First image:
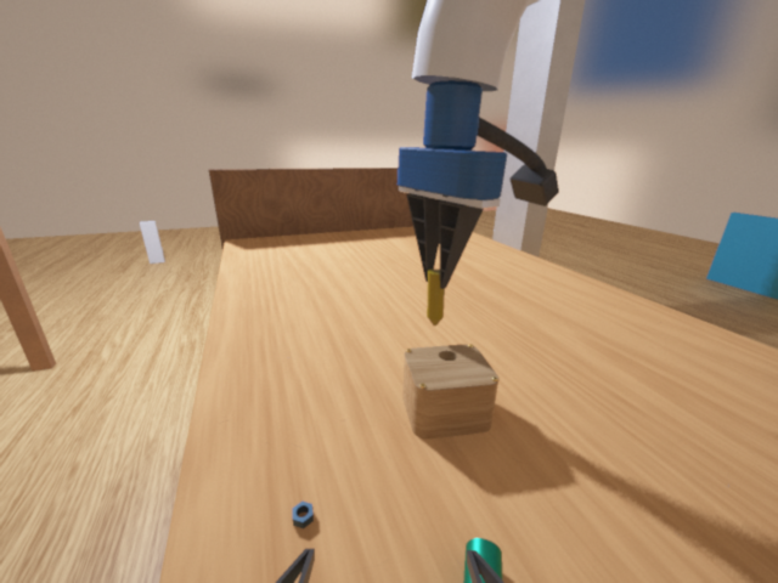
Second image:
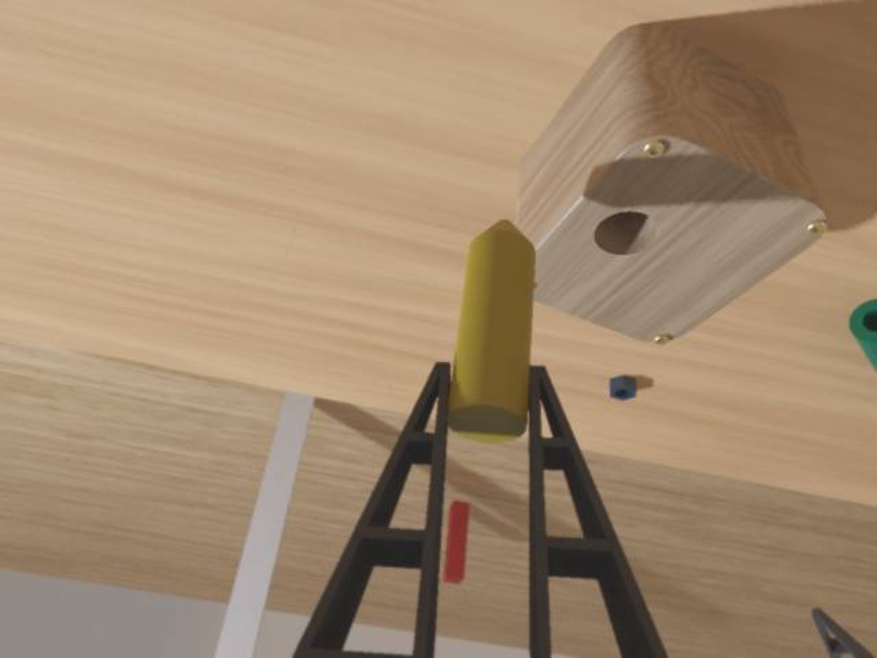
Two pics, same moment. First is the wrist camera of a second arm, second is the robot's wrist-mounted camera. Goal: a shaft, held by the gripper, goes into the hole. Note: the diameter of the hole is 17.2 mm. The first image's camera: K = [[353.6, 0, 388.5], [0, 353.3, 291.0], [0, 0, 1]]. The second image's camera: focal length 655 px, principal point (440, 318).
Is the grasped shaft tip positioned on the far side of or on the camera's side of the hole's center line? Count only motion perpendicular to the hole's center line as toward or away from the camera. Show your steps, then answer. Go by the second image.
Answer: The second image: tip at (504, 224), hole at (625, 234)
The first image: tip at (434, 325), hole at (447, 355)
Let g be the gap along the axis, d the offset away from the second image's camera, and s the offset to the right in the second image
s ≈ -31.3 mm
In the second image it looks -6.3 mm out along the axis: 0.72 g + 0.69 d + 0.08 s = -6.3
In the first image it looks 27.9 mm out along the axis: 0.85 g - 0.44 d - 0.3 s = 27.9
Solving: g = 12.3 mm, d = -18.3 mm
Answer: Camera's side
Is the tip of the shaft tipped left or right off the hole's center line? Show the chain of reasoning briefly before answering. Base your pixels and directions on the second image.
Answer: Tip at (504, 224)
50 mm back along its center line: (488, 397)
If it were straight, that would be at (495, 396)
The difference has a component of 7.2 px left
At about 4.79 px/mm, that's 7.2 / 4.79 = 1.5 mm
Its back end leans asin(1.5 / 50) = 2° that way, so its tip points right
Answer: Right
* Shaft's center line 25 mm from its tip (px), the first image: (435, 302)
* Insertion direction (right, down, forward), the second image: [0.10, -0.80, 0.59]
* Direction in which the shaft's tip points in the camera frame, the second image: [0.12, -0.81, 0.58]
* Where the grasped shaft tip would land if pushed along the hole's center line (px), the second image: (506, 191)
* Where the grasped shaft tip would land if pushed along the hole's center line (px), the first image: (434, 336)
